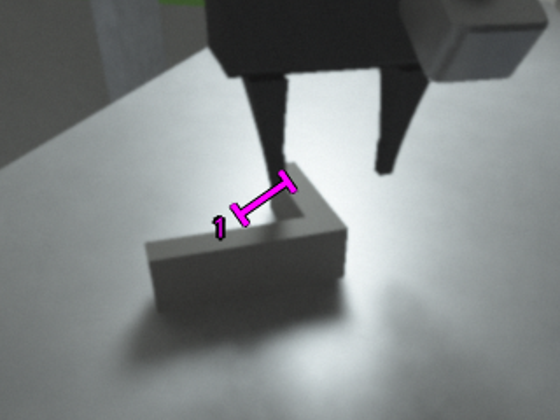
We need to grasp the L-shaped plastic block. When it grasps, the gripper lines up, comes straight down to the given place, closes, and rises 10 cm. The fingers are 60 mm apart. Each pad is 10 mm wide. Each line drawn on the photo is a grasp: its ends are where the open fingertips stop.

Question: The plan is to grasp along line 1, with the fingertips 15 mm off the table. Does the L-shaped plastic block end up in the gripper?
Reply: No.
